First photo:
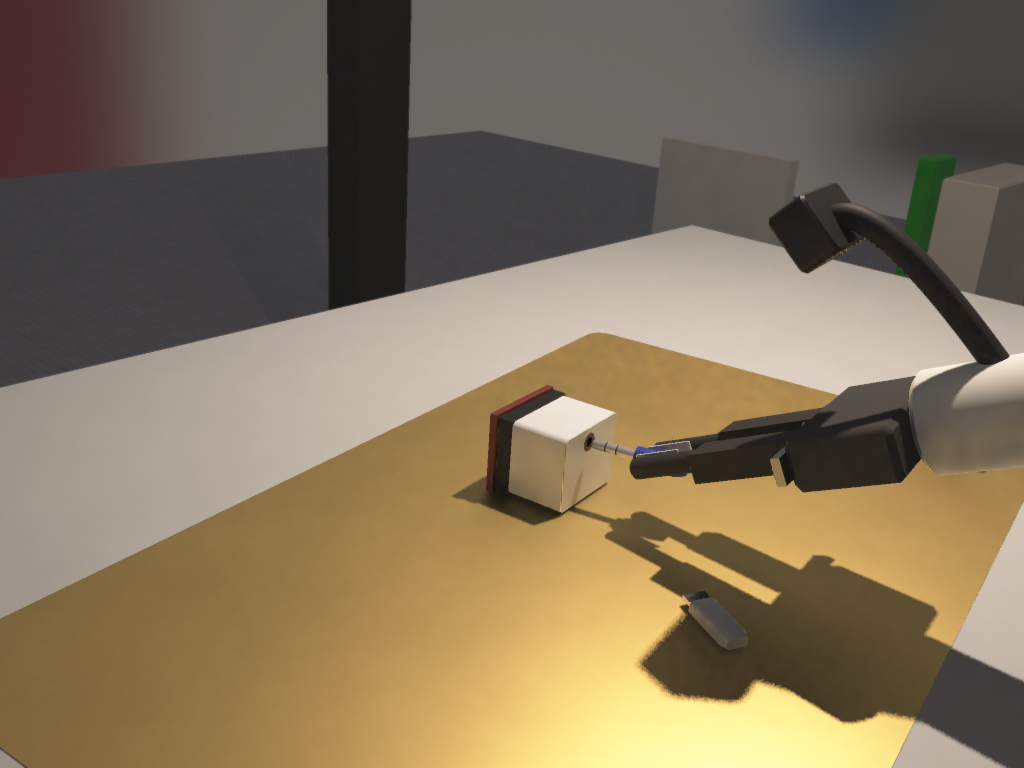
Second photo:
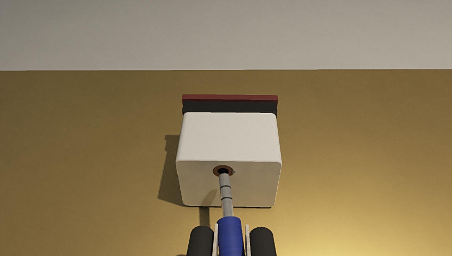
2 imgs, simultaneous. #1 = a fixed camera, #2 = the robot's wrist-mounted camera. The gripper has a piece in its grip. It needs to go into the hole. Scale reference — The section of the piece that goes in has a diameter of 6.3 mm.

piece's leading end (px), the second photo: (224, 175)
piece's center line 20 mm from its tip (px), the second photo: (227, 205)
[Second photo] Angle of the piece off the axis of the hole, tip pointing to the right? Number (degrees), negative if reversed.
-6
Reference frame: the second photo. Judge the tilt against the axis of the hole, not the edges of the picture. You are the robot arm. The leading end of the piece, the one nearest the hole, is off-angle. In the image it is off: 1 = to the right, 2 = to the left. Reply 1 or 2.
2
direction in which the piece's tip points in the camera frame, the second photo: [-0.09, -0.71, 0.70]
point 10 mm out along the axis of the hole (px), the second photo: (222, 185)
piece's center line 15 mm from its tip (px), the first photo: (614, 449)
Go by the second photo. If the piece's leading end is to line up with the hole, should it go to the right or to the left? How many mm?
0.6 mm left
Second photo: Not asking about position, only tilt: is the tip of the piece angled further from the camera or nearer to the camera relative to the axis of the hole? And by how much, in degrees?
0°
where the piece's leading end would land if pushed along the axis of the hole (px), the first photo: (589, 442)
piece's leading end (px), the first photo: (593, 443)
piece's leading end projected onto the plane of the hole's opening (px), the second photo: (224, 171)
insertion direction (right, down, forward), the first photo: [-0.81, -0.26, 0.52]
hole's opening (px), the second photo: (223, 171)
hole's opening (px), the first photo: (589, 442)
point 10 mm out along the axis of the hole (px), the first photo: (602, 446)
